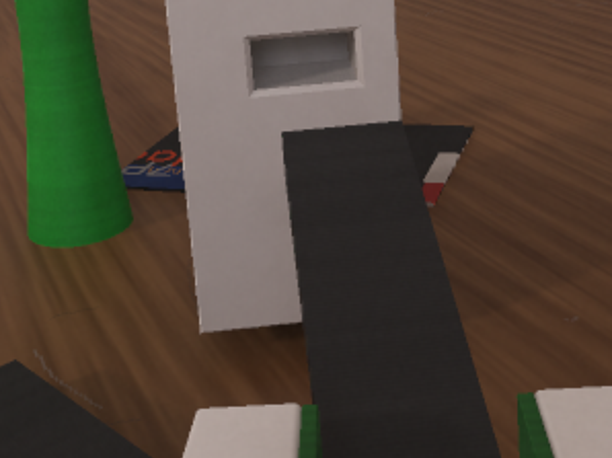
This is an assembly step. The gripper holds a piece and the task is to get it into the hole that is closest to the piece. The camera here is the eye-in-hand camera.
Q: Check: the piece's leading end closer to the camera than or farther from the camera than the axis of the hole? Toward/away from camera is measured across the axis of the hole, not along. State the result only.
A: Farther

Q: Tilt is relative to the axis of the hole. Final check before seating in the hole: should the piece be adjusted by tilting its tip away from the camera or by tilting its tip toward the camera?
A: It should be adjusted by tilting its tip 17° away from the camera.

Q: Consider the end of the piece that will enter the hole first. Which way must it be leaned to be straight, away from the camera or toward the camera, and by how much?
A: Away from the camera, 17°

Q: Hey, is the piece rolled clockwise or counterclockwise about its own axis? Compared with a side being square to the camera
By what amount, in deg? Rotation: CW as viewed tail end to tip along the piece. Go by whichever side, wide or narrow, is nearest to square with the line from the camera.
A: Clockwise, 7 deg

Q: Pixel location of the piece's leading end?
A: (342, 148)

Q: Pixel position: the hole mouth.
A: (304, 62)

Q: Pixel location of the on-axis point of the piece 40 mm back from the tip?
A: (390, 380)

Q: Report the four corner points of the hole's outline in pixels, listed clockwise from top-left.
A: (249, 41), (355, 32), (358, 81), (254, 91)

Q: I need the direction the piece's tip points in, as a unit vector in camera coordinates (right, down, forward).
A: [-0.10, -0.48, 0.87]

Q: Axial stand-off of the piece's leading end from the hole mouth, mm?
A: 33 mm

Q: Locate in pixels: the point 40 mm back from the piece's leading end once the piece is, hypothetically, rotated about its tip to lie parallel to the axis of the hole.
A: (385, 283)

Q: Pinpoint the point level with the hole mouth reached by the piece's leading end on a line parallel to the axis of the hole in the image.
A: (321, 82)
